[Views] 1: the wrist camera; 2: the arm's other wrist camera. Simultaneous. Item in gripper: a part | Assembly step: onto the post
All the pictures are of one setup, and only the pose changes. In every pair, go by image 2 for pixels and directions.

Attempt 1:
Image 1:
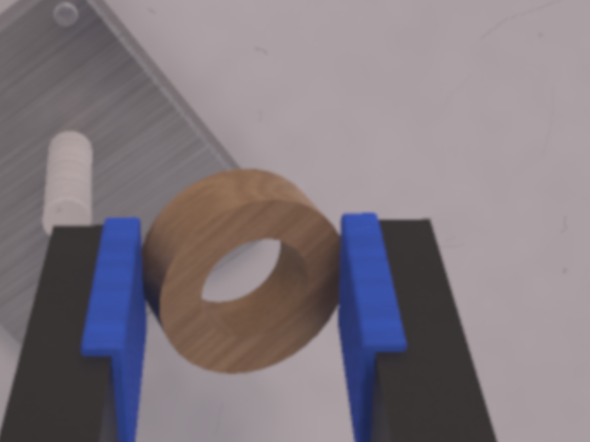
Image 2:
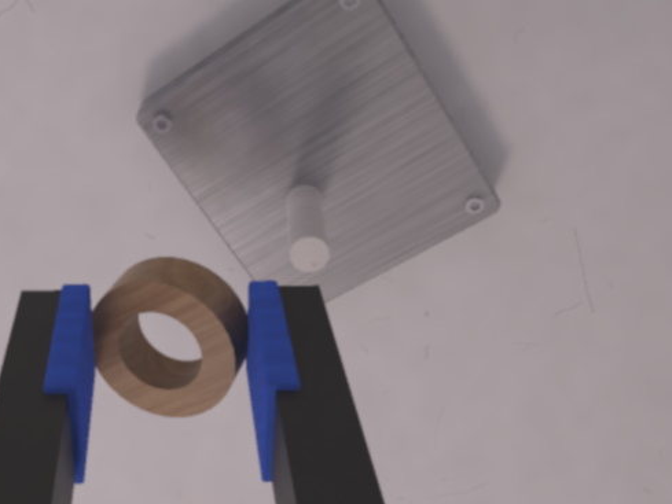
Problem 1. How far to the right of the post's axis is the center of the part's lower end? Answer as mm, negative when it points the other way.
-27.2
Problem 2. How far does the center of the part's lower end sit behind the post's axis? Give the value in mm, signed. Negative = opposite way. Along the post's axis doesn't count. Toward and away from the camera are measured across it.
4.7
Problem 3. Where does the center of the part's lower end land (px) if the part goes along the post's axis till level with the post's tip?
(186, 270)
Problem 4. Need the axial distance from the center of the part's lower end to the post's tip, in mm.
23.2

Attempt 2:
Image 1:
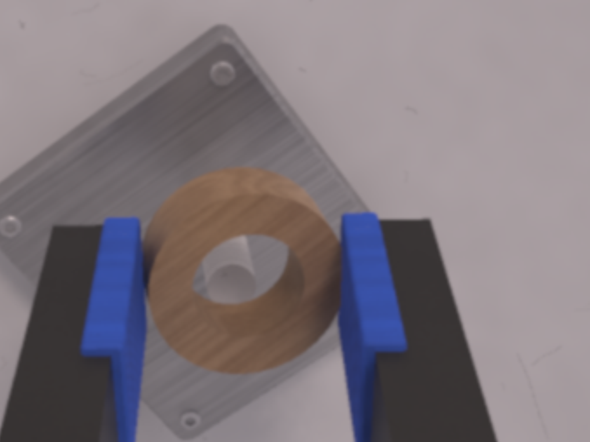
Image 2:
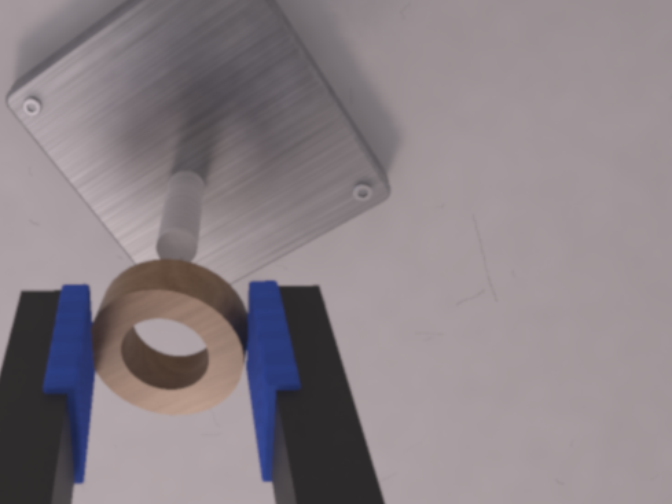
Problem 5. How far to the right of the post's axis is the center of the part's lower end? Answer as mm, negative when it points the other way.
1.8
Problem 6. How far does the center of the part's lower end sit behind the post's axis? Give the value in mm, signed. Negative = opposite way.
11.4
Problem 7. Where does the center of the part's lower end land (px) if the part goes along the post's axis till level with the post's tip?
(178, 295)
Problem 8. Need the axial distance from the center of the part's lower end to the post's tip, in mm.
10.2

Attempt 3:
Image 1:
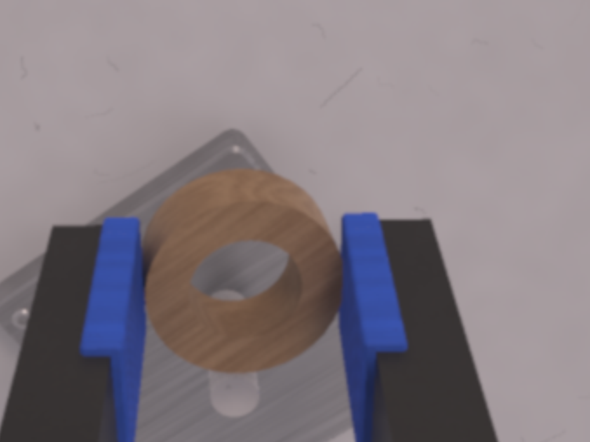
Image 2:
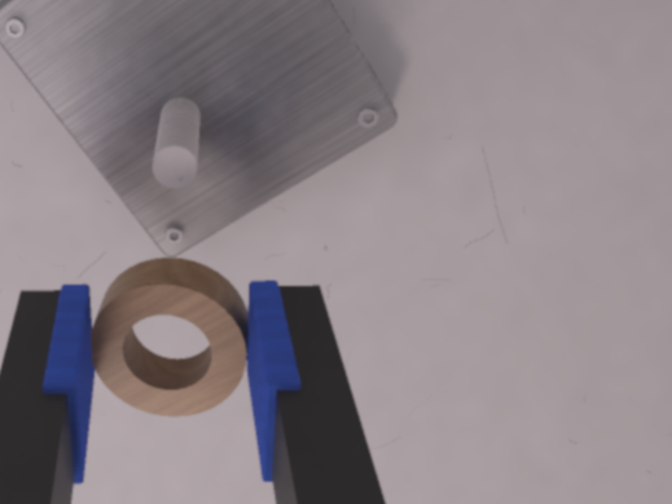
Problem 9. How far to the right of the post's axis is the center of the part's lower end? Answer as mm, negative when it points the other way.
2.8
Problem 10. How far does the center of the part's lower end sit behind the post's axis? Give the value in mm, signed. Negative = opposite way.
32.2
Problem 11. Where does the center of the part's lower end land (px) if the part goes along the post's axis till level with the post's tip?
(174, 311)
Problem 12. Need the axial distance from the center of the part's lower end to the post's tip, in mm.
4.7

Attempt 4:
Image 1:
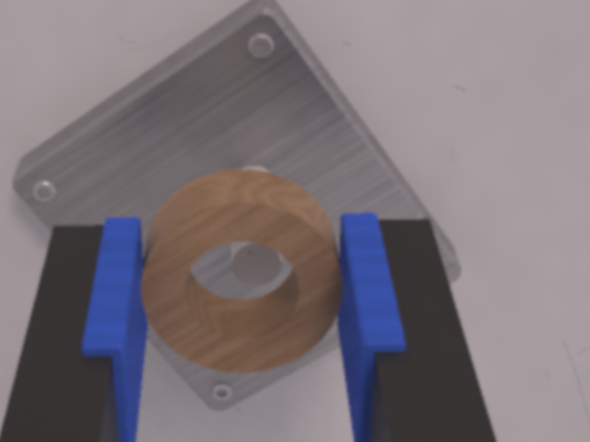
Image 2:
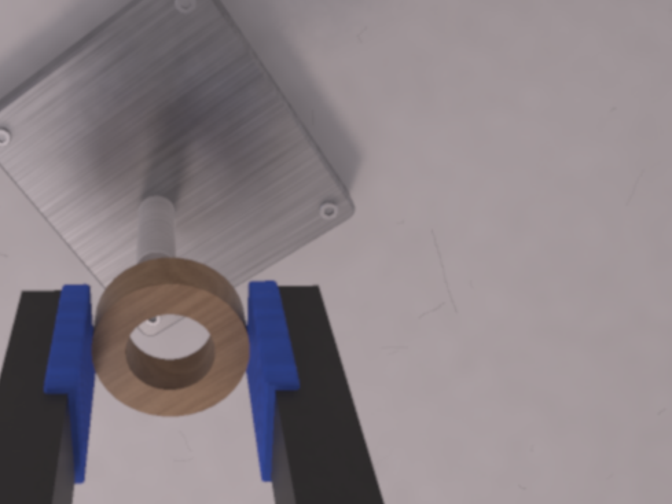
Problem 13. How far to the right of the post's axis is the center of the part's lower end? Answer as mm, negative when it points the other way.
2.8
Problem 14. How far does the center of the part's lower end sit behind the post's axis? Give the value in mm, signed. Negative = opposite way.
7.5
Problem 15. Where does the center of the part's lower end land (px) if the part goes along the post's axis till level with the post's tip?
(169, 301)
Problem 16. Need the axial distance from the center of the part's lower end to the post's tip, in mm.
9.0

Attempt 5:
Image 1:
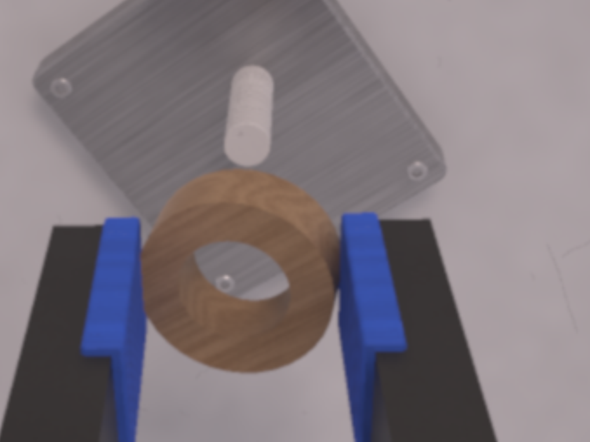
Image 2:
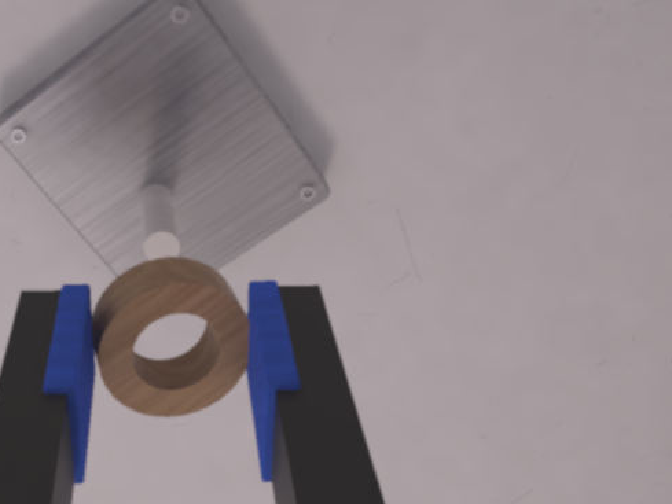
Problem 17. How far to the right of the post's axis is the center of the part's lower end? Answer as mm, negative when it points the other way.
-1.3
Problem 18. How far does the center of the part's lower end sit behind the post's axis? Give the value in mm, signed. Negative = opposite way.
-1.5
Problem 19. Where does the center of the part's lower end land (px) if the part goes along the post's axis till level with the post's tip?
(155, 242)
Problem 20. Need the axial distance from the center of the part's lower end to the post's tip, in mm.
37.3
